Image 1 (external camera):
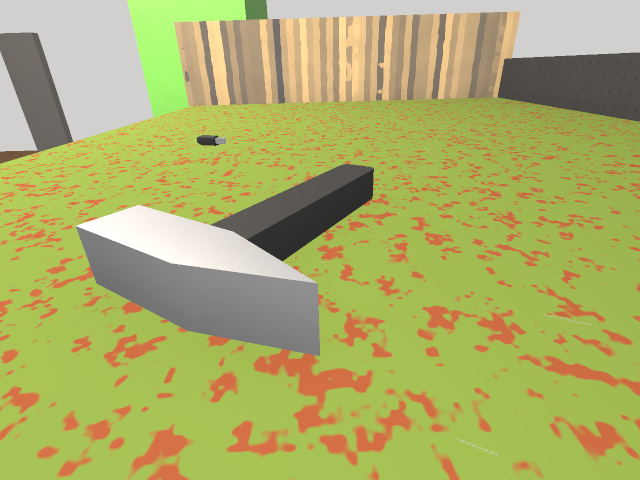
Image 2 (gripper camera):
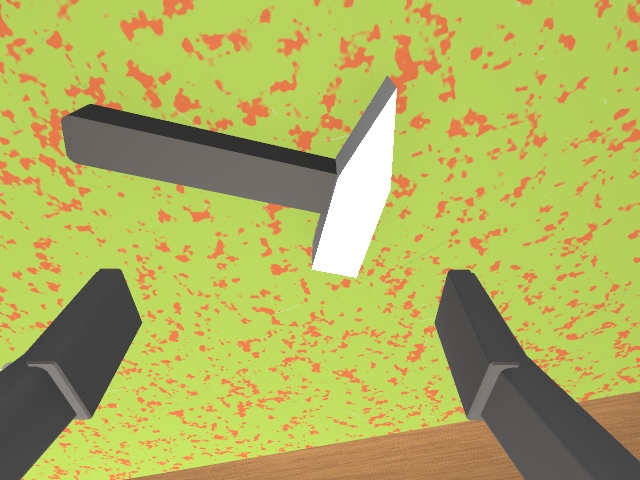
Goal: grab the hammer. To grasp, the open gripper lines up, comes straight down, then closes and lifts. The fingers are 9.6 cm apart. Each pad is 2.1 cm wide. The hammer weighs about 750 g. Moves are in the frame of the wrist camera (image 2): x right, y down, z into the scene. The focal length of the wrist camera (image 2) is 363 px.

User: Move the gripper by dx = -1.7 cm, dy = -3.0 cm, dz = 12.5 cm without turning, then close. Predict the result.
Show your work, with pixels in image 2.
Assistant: Open fingertips: (204, 220) and (350, 221)
Their height above the table: 1.3 cm
Way in: a finger hits the hammer at (364, 220).
Answer: A finger hits the hammer on the way in.
